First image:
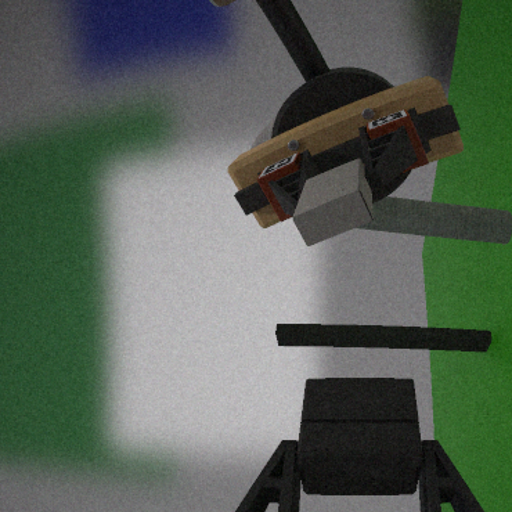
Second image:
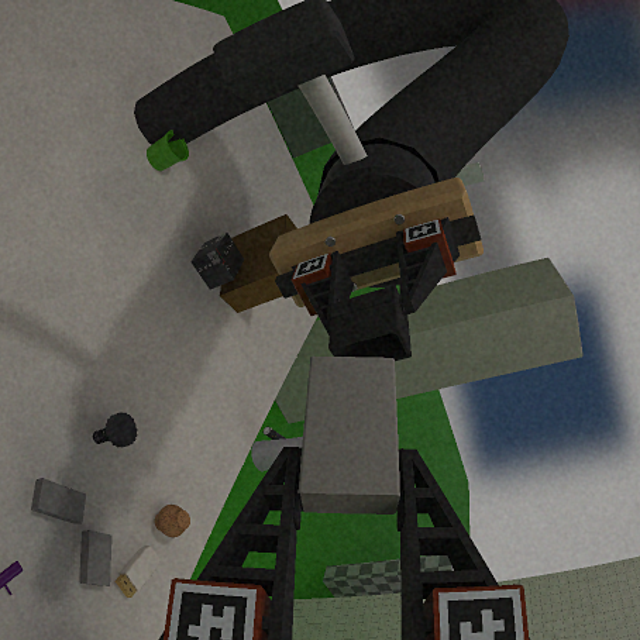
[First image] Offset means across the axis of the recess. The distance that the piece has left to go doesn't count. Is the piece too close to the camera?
Yes.

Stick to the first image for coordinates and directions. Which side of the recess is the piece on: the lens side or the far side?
the lens side

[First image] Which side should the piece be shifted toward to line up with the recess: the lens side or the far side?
the far side

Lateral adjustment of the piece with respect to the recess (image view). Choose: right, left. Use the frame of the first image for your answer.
Right

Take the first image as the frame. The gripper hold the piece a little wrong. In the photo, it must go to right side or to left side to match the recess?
Right side

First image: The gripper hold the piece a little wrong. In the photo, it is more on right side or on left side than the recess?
Left side
